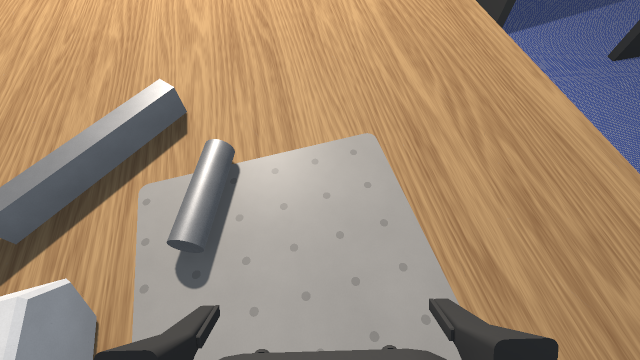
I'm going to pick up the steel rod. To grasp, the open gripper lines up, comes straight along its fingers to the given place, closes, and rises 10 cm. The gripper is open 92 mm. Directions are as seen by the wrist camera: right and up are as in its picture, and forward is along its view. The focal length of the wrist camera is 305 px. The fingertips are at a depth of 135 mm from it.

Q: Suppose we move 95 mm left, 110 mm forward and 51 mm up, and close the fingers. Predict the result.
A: It's held firmly, and lifts cleanly.
